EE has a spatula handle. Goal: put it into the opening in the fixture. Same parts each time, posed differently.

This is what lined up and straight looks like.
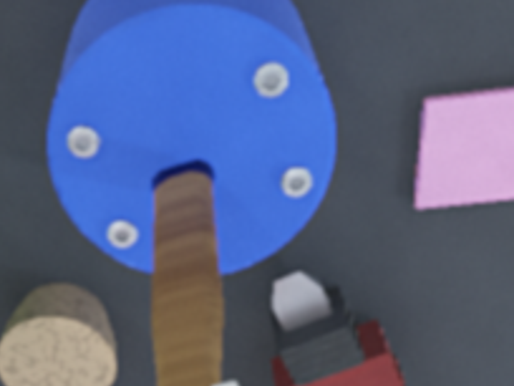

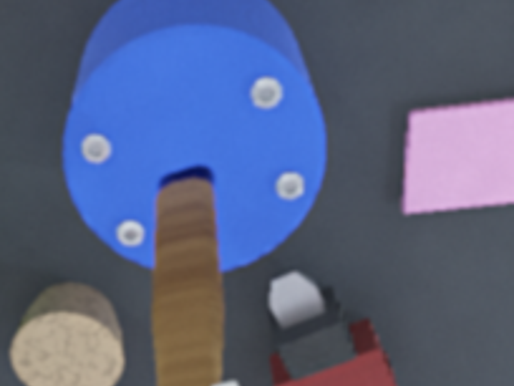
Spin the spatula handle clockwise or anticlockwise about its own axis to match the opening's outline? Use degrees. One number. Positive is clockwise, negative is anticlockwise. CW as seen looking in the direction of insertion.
-5

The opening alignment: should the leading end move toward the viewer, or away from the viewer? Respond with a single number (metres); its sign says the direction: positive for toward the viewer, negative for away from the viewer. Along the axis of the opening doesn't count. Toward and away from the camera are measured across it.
-0.0071

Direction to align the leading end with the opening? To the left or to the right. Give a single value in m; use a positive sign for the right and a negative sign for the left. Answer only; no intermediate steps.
0.0003

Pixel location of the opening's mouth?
[186, 184]

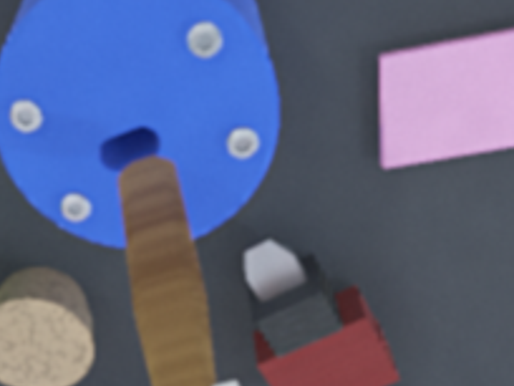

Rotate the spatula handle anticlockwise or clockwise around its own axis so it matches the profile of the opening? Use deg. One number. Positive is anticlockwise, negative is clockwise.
6

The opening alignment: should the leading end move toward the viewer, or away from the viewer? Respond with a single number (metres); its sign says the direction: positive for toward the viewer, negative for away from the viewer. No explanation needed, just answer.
0.0004

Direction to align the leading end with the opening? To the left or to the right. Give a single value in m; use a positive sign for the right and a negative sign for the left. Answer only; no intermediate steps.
-0.0036

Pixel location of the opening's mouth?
[129, 149]

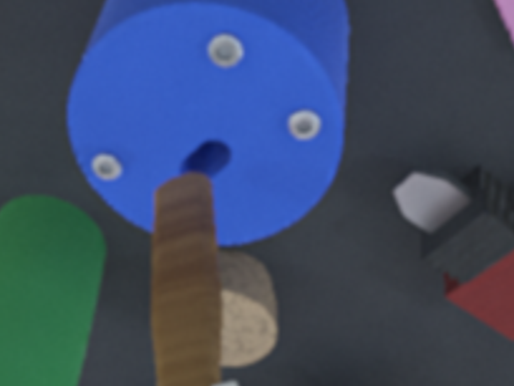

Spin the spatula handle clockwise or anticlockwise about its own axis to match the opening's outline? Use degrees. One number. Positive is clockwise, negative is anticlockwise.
-30

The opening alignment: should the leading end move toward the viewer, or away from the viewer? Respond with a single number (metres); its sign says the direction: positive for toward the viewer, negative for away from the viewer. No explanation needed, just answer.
-0.0023

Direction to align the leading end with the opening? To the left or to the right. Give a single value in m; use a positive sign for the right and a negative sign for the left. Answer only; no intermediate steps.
0.0038

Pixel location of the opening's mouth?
[205, 162]
